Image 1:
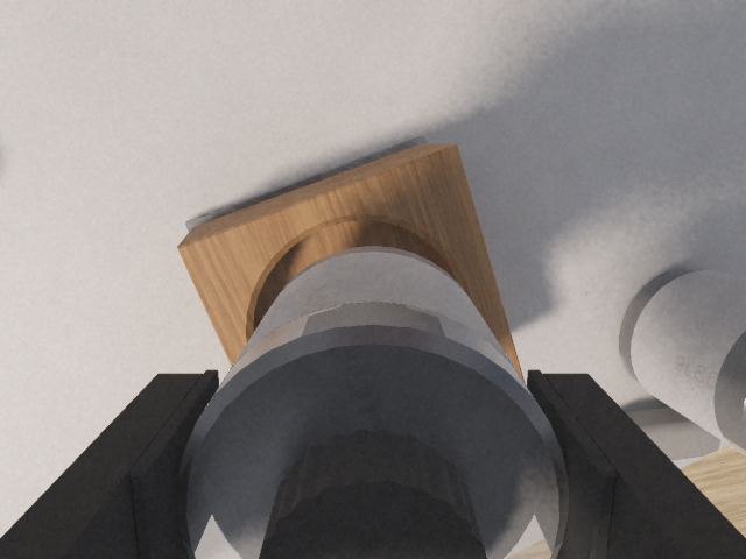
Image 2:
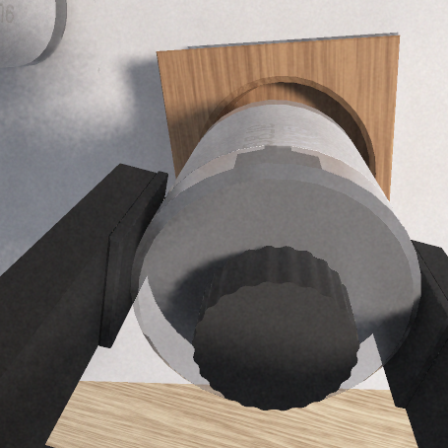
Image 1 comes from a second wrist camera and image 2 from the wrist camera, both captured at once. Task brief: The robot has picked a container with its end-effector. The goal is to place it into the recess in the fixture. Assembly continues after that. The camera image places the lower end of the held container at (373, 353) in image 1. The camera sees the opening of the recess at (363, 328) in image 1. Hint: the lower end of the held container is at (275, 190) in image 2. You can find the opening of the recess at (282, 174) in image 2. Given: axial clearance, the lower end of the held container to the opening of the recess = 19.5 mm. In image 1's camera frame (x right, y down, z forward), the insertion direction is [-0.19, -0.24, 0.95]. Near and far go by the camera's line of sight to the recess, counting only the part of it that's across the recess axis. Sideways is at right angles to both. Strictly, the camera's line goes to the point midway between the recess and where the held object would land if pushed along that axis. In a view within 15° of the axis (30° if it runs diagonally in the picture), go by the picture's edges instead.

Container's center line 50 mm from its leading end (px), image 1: (373, 458)
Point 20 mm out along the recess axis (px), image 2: (272, 190)
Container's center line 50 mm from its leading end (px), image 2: (275, 268)
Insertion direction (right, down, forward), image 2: [0.18, -0.44, 0.88]
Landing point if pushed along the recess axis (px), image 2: (285, 175)
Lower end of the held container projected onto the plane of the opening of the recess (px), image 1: (360, 329)

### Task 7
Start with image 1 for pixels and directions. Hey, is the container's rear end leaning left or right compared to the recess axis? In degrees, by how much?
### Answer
Left, 9°

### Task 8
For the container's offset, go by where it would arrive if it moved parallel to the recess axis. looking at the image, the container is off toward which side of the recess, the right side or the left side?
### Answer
the left side

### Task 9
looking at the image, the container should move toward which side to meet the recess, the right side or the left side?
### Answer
the right side

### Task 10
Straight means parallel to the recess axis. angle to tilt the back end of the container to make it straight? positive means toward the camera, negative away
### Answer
-6°

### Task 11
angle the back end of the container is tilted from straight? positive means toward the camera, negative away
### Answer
+6°
